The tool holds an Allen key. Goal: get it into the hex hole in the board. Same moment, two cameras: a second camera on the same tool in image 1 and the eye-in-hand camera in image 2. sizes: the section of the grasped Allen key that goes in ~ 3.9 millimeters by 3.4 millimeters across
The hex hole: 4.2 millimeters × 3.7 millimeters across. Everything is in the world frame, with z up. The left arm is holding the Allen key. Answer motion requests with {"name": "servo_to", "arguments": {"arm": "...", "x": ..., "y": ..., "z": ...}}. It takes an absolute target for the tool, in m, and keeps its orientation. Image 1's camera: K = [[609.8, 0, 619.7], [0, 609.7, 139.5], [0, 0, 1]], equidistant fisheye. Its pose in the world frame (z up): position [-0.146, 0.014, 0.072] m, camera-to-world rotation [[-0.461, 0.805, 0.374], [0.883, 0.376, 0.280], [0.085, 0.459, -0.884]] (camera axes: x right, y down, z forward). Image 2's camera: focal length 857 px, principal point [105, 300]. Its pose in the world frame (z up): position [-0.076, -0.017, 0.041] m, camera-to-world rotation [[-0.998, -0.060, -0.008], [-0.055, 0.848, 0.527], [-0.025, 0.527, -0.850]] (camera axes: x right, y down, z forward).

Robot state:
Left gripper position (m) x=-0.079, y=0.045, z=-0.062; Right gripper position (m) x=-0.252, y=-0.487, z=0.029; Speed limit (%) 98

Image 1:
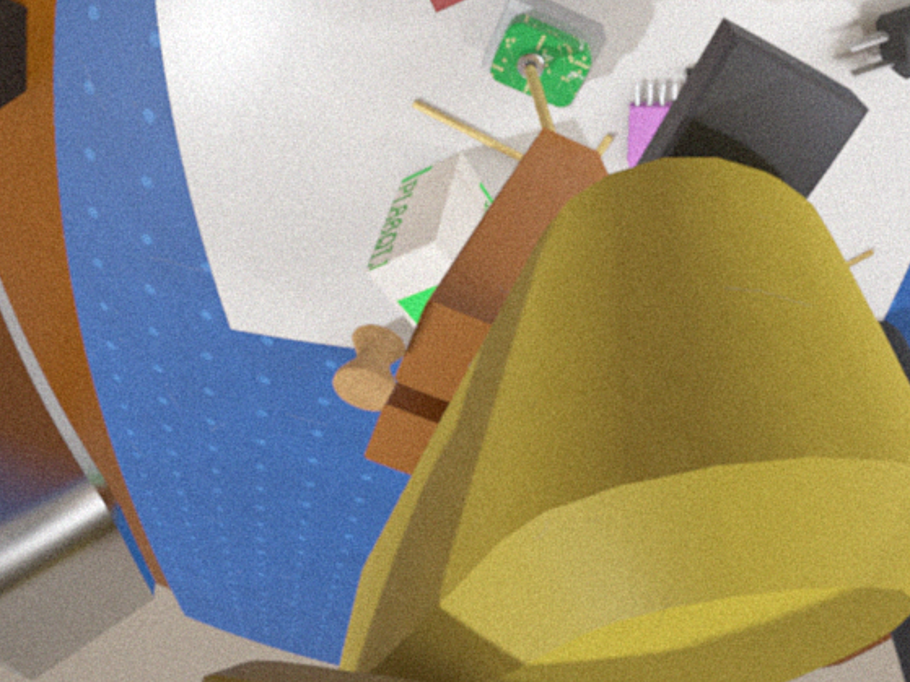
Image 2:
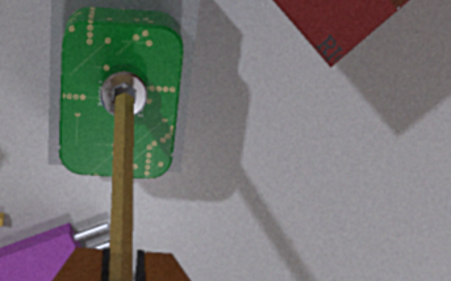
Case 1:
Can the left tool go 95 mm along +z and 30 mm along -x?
{"name": "servo_to", "arguments": {"arm": "left", "x": -0.109, "y": 0.045, "z": 0.033}}

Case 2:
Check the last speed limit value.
98%
